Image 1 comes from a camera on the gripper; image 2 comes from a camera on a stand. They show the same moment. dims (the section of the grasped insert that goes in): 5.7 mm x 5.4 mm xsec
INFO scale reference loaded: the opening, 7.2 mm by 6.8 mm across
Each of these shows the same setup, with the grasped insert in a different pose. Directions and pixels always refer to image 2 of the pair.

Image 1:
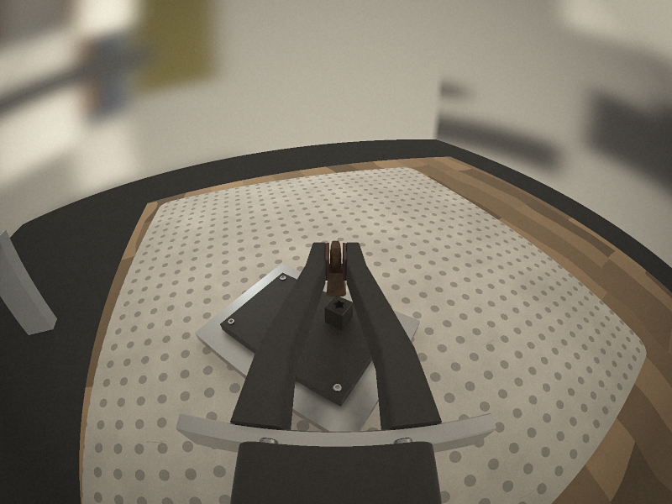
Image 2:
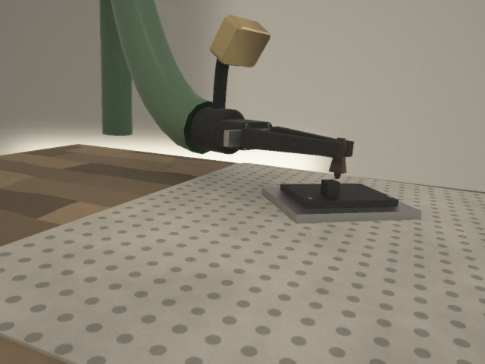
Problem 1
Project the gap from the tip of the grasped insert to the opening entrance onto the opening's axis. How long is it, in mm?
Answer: 3 mm

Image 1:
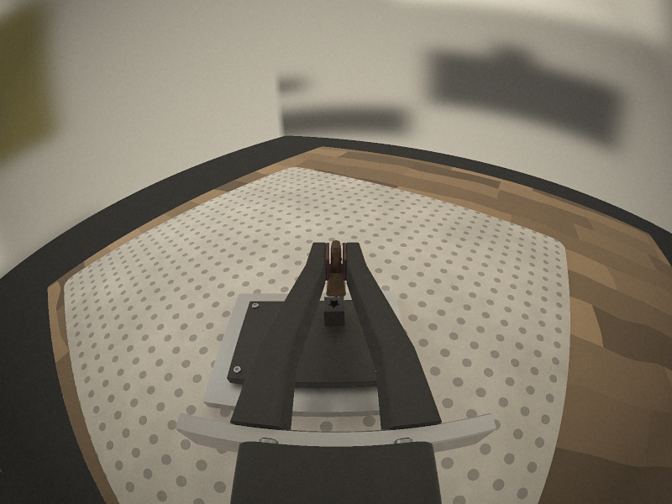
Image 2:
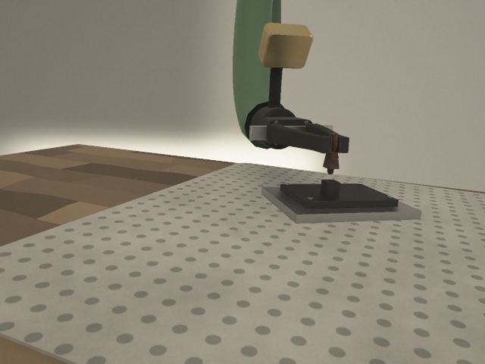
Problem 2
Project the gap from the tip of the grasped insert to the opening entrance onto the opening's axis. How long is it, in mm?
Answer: 6 mm

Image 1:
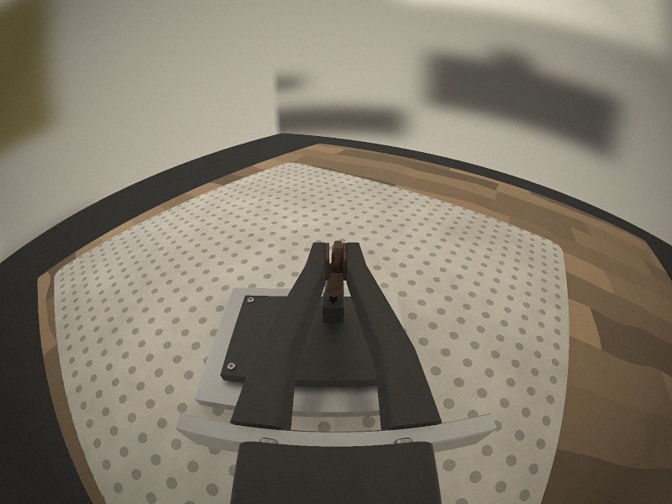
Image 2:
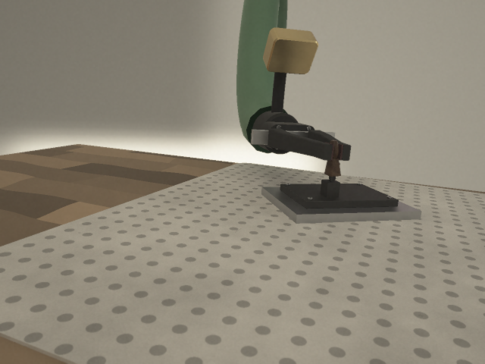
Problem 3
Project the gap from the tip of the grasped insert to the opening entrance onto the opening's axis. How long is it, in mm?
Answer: 0 mm

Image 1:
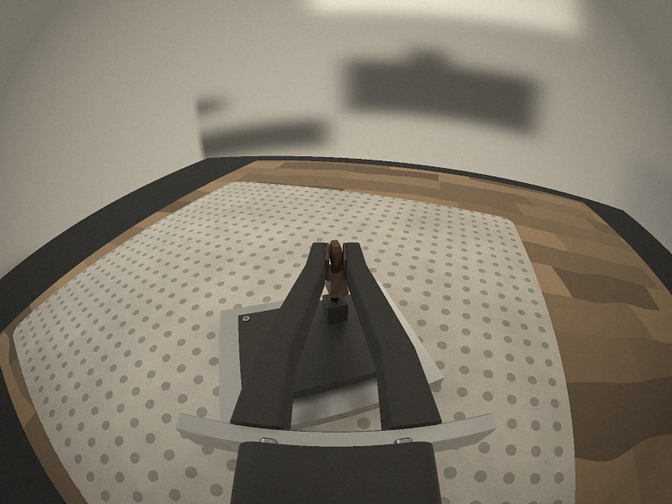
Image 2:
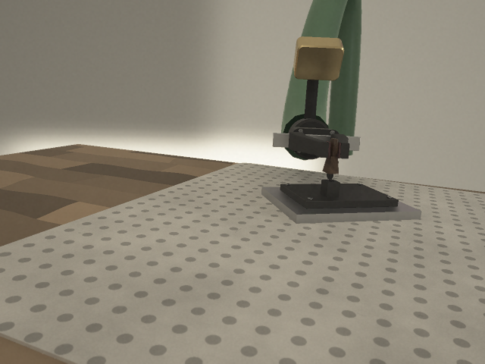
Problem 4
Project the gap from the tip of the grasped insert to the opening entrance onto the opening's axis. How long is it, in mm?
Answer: 2 mm

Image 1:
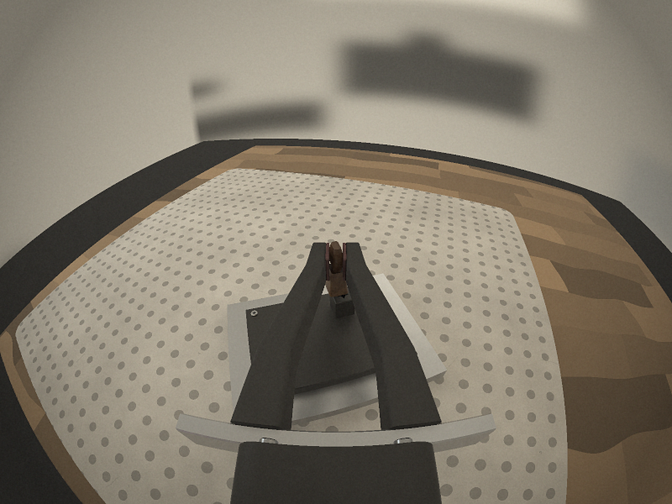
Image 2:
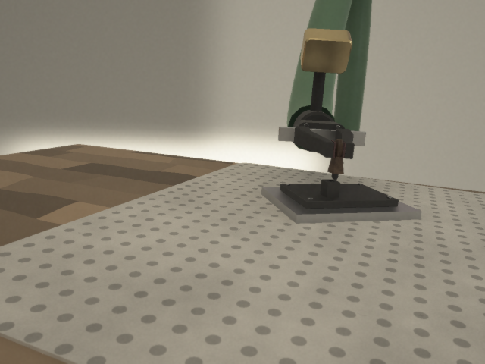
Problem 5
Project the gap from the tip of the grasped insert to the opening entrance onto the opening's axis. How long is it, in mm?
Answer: 1 mm

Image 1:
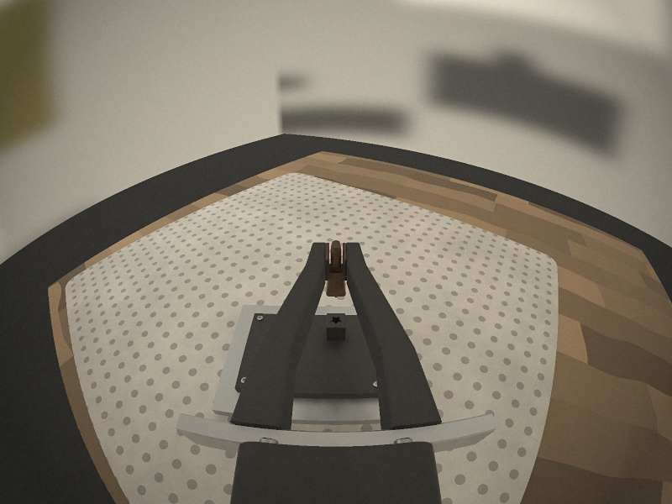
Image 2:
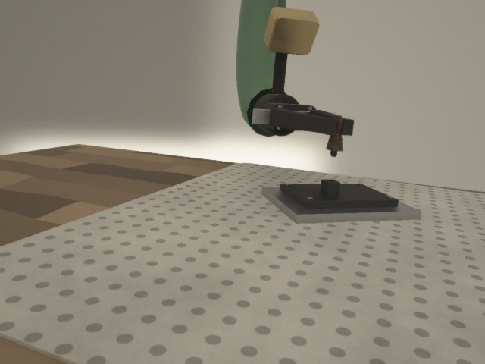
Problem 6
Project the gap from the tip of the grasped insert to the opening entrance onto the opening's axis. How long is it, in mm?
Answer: 21 mm
